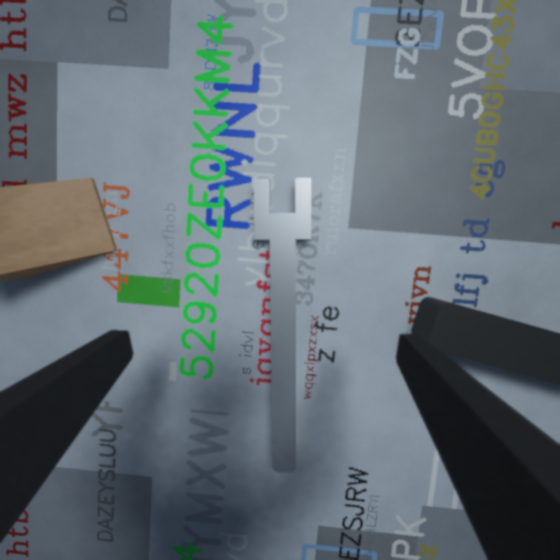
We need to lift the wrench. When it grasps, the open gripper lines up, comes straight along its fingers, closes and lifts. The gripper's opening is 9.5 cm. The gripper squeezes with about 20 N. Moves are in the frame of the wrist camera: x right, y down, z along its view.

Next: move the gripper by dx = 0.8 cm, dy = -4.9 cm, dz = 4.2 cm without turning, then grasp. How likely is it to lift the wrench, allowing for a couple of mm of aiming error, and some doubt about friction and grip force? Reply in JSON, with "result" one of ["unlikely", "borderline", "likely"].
{"result": "unlikely"}
